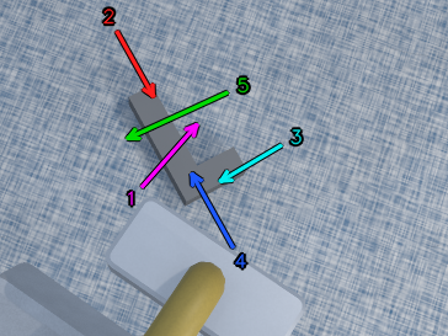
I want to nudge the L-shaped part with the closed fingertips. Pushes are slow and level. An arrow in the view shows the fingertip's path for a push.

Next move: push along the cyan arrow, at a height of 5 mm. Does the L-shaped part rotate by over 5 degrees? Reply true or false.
true
